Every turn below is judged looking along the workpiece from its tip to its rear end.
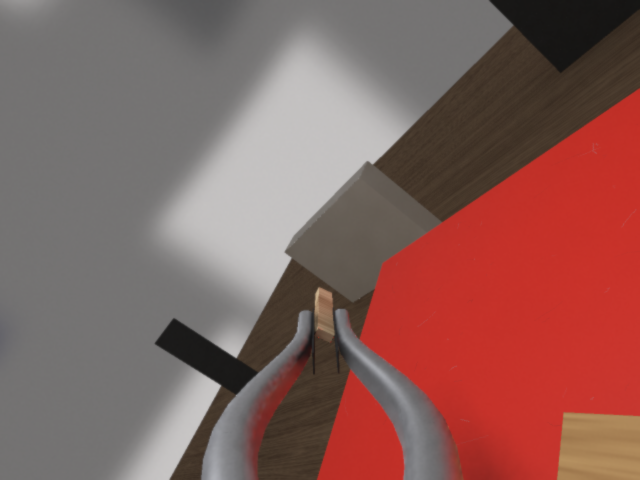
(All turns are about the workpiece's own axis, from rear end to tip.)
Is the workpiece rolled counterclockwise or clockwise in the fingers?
counterclockwise
